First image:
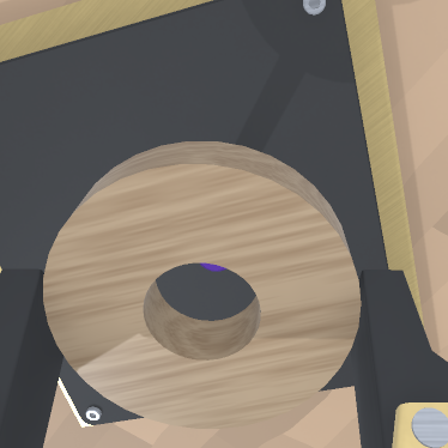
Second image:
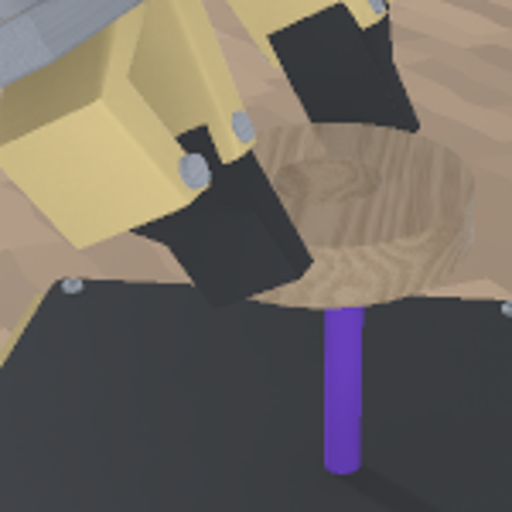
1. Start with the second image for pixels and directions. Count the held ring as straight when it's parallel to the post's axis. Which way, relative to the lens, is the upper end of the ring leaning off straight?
Toward the lens

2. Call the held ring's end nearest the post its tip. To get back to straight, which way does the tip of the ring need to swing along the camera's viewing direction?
Toward the camera

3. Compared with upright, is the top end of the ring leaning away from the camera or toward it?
toward

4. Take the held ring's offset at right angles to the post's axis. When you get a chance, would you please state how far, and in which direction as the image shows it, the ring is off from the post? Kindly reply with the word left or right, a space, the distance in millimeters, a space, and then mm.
left 2.7 mm

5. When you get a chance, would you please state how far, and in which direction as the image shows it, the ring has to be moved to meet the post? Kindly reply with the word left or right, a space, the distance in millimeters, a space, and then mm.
right 2.7 mm

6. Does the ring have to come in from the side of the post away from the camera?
Yes

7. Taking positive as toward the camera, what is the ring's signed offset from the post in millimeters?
-2.2 mm

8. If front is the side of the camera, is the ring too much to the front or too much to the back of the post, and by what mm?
Too much to the back, 2.2 mm.
